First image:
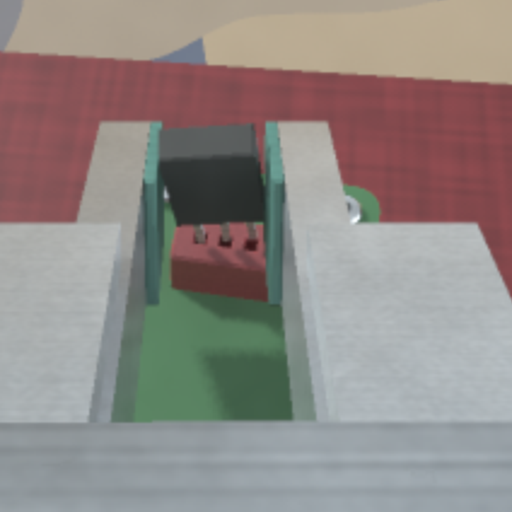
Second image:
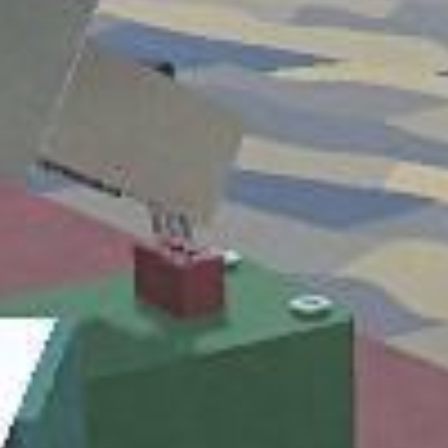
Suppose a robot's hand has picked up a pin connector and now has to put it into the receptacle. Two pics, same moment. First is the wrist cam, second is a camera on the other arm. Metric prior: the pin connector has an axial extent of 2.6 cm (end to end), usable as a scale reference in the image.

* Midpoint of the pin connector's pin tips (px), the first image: (227, 237)
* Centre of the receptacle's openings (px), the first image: (225, 241)
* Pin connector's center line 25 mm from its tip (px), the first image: (206, 143)
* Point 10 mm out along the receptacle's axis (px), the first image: (226, 198)
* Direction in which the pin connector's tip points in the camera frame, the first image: [0.09, 0.50, 0.86]
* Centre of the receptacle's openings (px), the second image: (177, 248)
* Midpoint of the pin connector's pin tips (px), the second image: (174, 236)
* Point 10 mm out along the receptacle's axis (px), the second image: (174, 180)
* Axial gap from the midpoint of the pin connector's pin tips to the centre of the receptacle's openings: 1.9 mm
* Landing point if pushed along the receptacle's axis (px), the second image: (174, 249)
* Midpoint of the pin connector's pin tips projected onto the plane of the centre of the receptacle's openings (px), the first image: (227, 245)
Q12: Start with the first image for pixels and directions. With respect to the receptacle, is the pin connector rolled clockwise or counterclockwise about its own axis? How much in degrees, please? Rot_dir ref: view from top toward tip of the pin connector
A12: Counterclockwise, 9°
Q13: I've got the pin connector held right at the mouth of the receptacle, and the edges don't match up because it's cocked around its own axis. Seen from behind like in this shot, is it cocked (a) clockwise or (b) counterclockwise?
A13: b
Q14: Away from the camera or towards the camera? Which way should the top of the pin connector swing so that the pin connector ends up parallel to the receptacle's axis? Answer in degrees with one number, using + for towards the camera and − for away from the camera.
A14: -7
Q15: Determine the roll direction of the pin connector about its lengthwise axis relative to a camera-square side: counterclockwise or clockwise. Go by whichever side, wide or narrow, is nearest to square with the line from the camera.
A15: Clockwise
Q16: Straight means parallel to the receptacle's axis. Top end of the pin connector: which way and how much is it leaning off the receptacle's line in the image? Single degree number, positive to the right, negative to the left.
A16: -6°
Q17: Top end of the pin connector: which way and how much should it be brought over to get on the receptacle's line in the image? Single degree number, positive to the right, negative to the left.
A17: 6°
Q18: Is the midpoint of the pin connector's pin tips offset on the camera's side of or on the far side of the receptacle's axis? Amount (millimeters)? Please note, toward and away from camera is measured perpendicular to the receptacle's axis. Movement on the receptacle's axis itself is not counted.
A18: Camera's side, 0.6 mm
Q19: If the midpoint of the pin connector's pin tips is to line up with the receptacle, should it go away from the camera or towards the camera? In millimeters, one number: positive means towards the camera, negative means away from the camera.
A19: -0.6
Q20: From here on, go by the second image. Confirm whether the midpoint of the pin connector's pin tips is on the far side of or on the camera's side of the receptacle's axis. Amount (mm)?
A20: Camera's side, 0.5 mm
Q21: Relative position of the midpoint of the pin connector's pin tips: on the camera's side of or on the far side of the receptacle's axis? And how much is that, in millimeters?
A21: Camera's side, 0.5 mm
